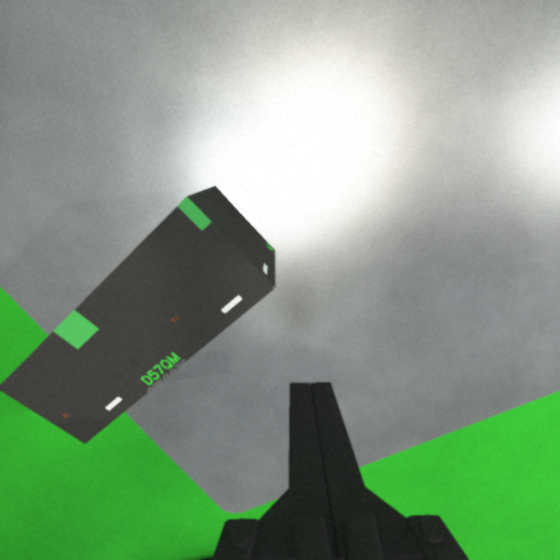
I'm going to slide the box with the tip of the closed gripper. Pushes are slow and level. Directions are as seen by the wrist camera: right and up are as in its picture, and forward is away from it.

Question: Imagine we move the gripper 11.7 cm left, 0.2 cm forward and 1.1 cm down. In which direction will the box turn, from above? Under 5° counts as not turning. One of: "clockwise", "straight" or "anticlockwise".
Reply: clockwise

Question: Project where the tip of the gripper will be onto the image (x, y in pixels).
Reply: (1, 421)

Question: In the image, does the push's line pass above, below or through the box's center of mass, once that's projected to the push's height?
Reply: Below it
